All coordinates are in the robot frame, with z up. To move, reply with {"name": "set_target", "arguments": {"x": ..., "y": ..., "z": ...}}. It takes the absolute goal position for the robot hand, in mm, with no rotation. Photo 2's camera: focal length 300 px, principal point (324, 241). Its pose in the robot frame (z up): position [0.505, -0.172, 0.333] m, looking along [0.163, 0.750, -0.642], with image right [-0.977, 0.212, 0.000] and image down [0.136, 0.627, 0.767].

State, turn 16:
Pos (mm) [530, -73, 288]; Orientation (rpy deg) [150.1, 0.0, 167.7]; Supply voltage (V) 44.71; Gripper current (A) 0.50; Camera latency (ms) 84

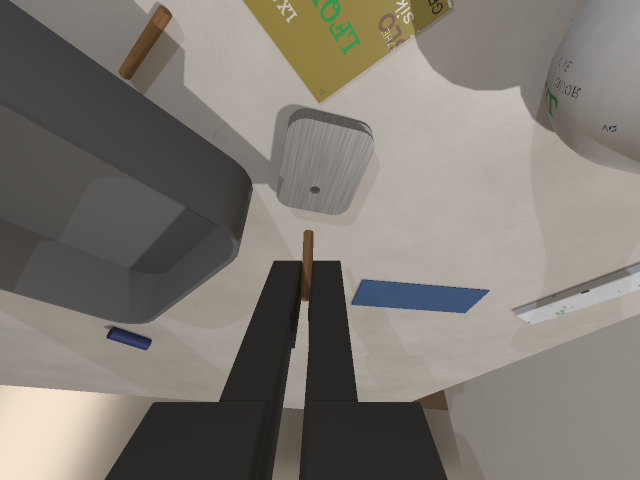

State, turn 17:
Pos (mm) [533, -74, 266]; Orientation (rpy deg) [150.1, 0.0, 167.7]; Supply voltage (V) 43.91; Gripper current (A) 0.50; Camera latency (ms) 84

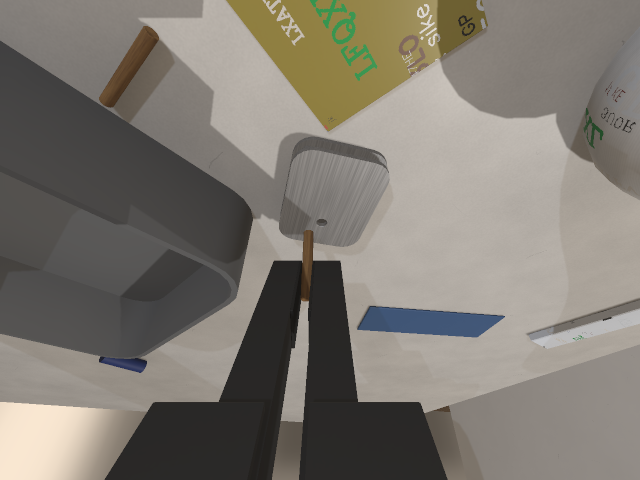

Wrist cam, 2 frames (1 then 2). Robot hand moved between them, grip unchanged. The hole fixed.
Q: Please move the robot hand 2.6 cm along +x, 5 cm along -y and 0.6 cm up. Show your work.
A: Now at [533, -74, 266]
Move by [26, -50, 6]
x: 533 + 26 = 559
y: -74 - 50 = -124
z: 266 + 6 = 272
Answer: {"name": "set_target", "arguments": {"x": 559, "y": -124, "z": 272}}

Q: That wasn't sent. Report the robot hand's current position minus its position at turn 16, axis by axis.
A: [3, -1, -22]
